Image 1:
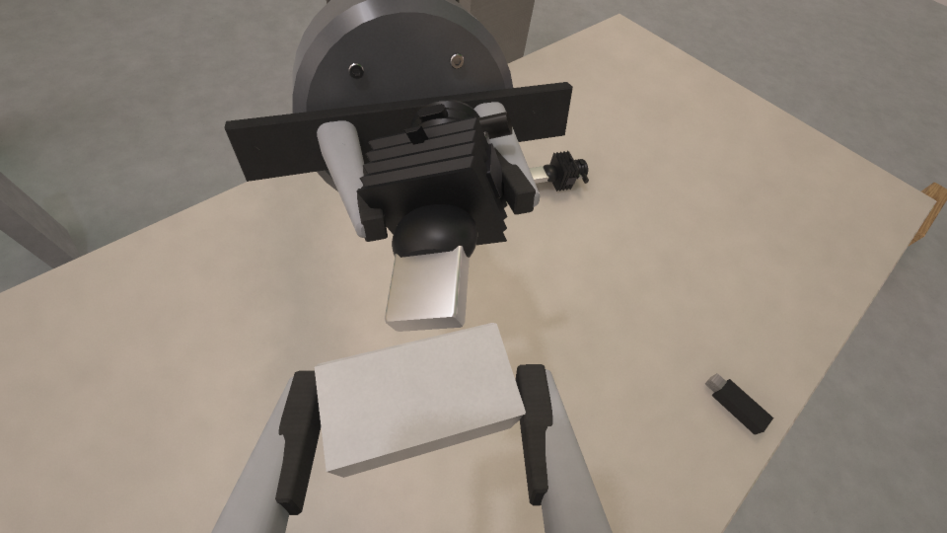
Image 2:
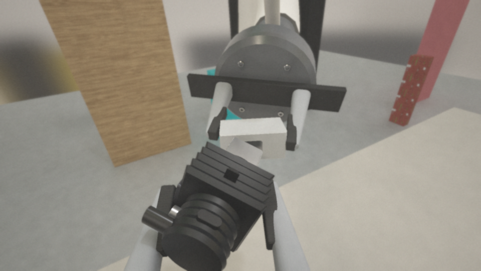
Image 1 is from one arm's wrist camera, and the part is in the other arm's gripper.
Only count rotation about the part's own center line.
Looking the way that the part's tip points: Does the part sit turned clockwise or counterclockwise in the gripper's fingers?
Clockwise
